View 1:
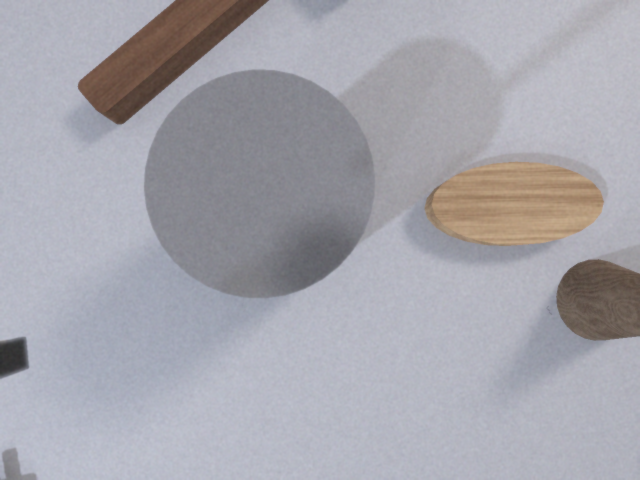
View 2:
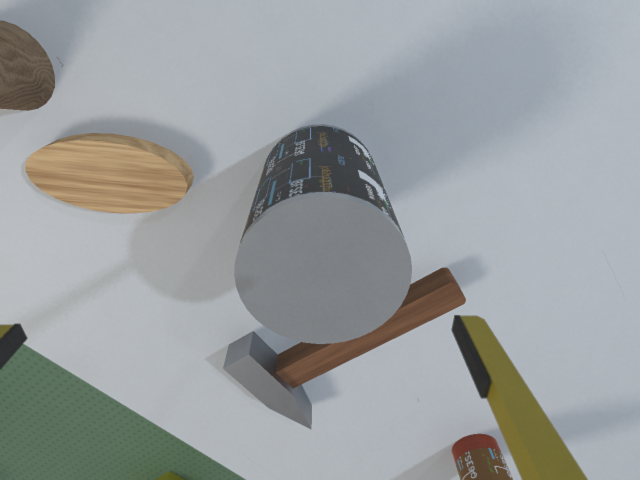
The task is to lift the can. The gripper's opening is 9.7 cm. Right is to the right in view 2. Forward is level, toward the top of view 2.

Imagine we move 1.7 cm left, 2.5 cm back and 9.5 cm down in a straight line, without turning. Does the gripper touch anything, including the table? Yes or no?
Yes
